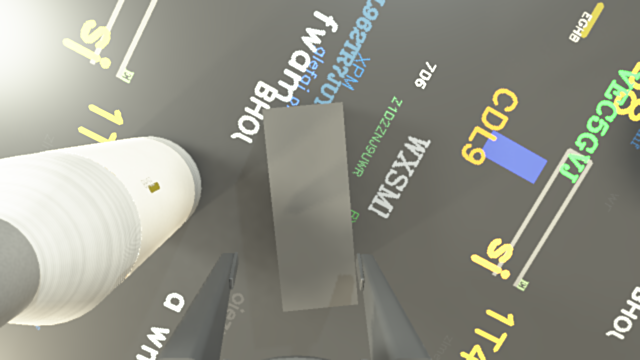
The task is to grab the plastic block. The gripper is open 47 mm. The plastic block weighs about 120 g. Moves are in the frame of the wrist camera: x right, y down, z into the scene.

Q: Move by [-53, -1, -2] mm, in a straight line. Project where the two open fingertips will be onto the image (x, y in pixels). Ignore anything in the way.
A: [100, 256] and [221, 257]

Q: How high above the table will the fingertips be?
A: 60 mm

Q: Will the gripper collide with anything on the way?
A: Yes
